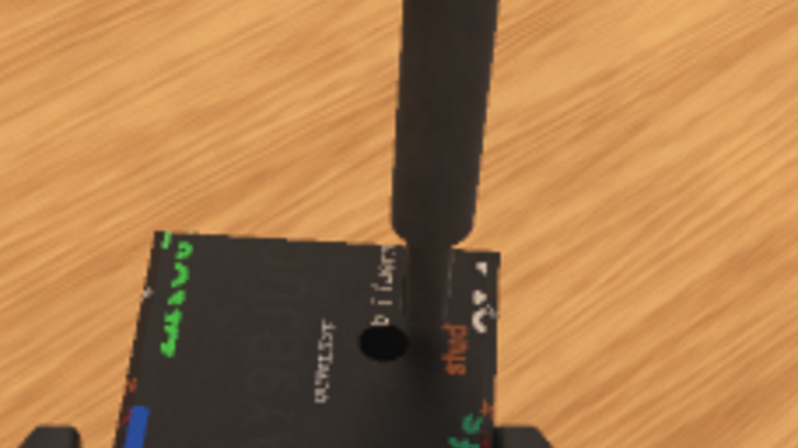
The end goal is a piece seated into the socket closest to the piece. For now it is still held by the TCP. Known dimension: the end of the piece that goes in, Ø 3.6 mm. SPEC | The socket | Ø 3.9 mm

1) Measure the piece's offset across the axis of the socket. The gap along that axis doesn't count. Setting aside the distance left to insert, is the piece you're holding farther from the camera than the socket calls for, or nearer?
Farther

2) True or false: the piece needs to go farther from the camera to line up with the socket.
False

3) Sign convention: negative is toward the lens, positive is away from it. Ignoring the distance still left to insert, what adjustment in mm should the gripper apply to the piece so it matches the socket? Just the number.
-2

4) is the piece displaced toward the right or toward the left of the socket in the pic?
toward the right

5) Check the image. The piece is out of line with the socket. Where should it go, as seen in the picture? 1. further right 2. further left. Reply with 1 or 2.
2

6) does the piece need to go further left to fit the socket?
yes
